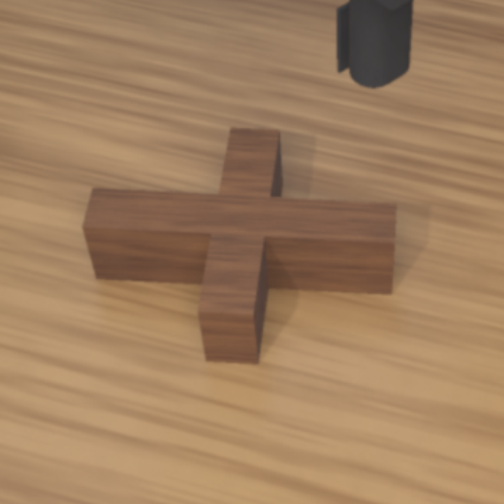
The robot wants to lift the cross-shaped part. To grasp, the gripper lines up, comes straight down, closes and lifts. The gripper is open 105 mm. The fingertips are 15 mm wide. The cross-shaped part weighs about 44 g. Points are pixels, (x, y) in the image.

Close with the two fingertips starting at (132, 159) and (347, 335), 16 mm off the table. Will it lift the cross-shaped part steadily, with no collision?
Yes.
